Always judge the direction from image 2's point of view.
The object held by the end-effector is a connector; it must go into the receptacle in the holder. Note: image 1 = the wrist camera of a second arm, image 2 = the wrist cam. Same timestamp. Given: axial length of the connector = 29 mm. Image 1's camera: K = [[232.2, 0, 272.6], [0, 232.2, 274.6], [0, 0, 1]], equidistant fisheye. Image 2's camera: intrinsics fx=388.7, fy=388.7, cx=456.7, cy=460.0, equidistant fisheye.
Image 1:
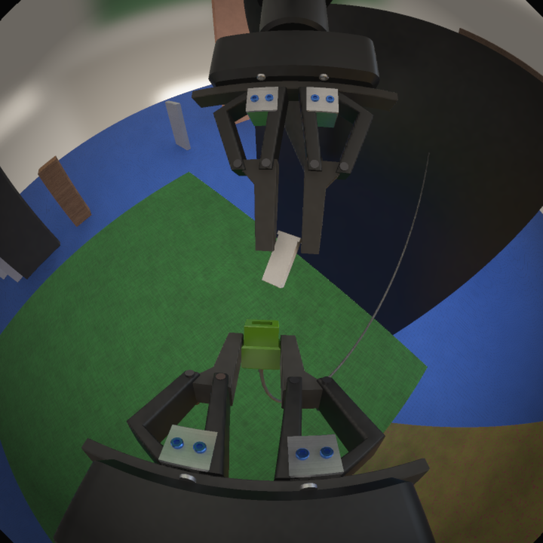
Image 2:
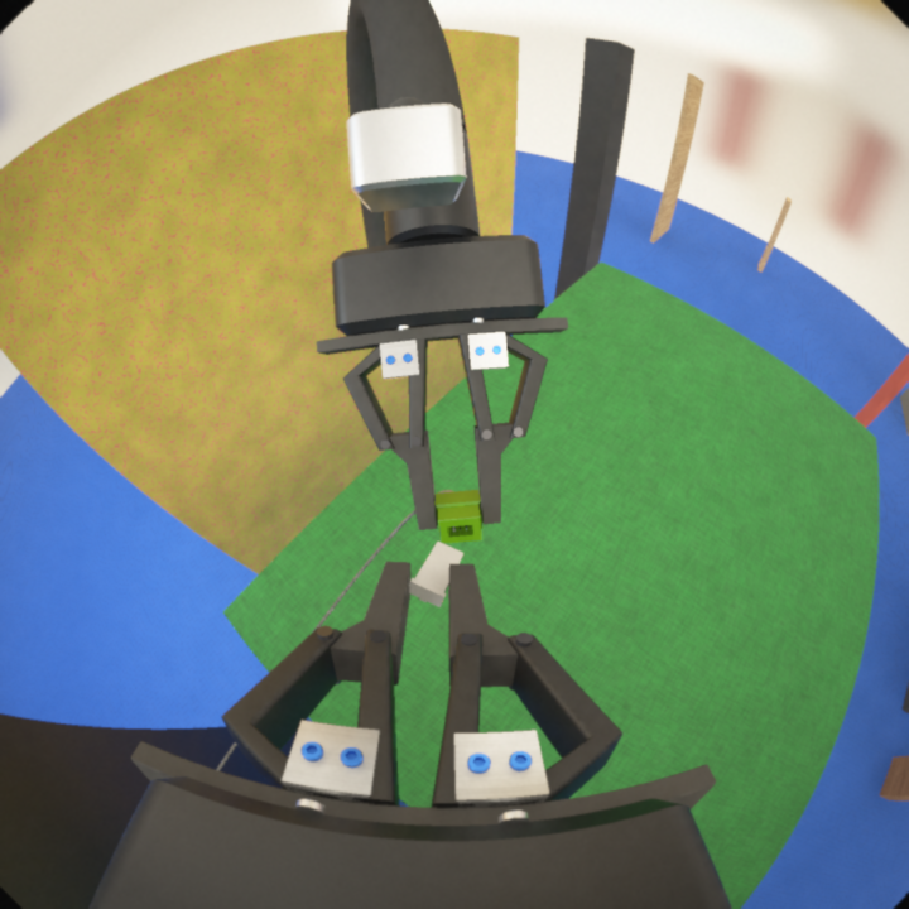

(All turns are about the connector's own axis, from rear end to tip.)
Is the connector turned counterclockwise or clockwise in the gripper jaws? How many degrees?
Clockwise, 16 degrees

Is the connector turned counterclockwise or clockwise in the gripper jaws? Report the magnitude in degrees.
Clockwise, 16 degrees
